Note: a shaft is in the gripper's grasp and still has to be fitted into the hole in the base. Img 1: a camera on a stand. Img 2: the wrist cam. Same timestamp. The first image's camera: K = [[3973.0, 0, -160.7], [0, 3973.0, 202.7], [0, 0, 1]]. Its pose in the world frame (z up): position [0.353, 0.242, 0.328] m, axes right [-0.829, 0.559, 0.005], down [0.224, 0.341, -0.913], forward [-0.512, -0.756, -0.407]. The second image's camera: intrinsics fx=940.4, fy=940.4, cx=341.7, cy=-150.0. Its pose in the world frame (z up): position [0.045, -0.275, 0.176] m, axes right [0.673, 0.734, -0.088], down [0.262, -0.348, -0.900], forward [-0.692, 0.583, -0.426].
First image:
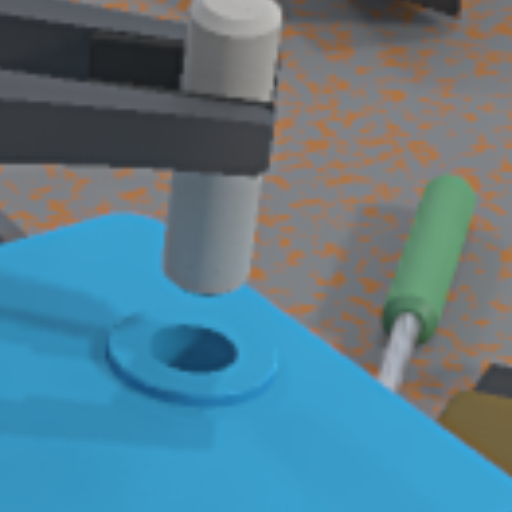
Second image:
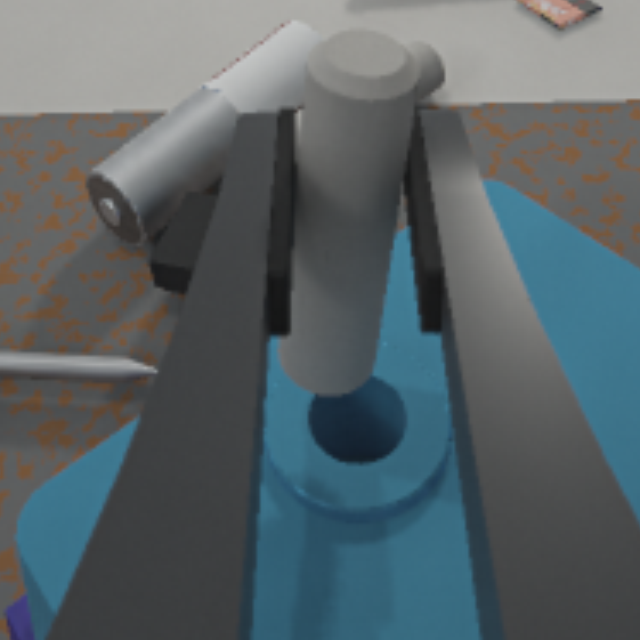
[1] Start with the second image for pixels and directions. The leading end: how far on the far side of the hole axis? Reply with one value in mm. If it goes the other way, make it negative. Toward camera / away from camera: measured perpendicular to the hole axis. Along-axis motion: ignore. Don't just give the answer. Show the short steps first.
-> The second image: leading end at (325, 360), hole at (357, 416)
The first image: leading end at (204, 277), hole at (192, 348)
Let g be the gap along the axis, d the offset away from the second image's camera, and s the offset to the right in the second image
s ≈ -4.8 mm
In the second image it looks 7.1 mm out along the axis: 0.62 g + 0.79 d + 0.02 s = 7.1
In the first image it looks 12.0 mm out along the axis: 0.86 g - 0.51 s = 12.0
Solving: g = 11.1 mm, d = 0.4 mm
Answer: 0.4
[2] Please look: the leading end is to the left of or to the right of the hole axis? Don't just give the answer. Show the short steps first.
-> Leading end at (325, 360), hole at (357, 416)
Gap along the axis ≈ 11.2 mm
Pushed straight in, it lands at (326, 414)
Its miss has a component of 31.0 px left
Scale that way ≈ 6.51 px/mm
Offset = 31.0 / 6.51 = 4.8 mm
Answer: Left
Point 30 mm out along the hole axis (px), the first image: (213, 192)
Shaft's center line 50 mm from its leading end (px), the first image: (234, 25)
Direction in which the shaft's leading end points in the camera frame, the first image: [-0.04, 0.82, 0.58]
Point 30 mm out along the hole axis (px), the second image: (358, 264)
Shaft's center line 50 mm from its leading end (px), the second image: (361, 81)
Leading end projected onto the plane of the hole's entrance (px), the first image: (196, 334)
